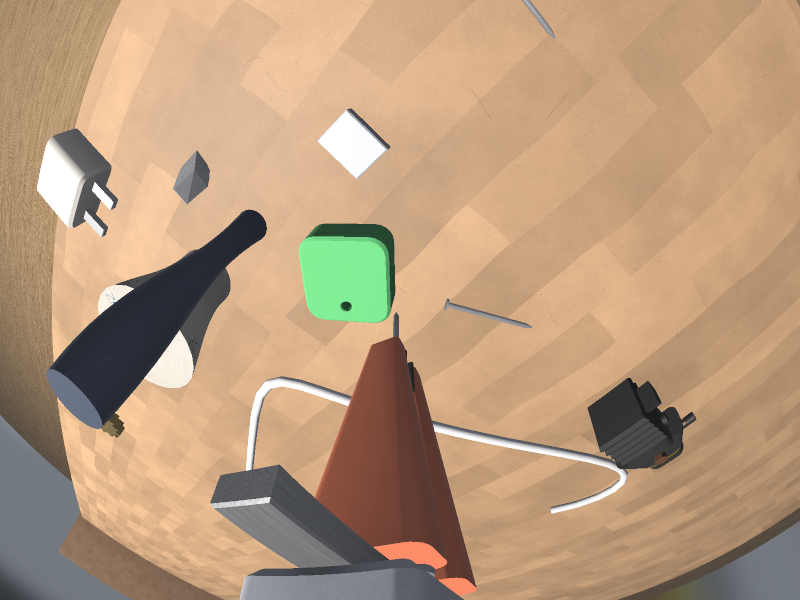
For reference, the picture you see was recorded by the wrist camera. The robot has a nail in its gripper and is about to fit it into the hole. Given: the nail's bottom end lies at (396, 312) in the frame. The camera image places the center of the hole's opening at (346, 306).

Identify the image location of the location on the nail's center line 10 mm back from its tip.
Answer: (396, 324)
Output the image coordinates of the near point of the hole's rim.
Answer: (347, 302)
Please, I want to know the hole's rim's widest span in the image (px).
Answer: 11 px
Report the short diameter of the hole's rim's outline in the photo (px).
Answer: 9 px
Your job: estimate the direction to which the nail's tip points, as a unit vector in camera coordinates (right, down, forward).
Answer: [0.00, -0.48, 0.87]
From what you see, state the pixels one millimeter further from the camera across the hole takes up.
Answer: 1.8
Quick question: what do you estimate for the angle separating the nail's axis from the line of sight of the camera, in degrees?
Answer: 31°
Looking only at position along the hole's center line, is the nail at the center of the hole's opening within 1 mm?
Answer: Yes
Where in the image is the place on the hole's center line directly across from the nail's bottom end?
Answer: (346, 307)
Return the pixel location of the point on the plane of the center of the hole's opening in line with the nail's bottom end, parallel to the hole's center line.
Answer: (396, 311)
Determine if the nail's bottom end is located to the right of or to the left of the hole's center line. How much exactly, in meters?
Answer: Right, 0.0215 m
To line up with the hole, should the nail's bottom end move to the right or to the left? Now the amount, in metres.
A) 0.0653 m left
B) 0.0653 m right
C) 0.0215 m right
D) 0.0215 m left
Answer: D
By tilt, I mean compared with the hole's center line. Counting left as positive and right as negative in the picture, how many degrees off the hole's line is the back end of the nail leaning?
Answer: -6°
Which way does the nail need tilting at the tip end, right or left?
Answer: Right
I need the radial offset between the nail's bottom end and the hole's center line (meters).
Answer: 0.0224 m
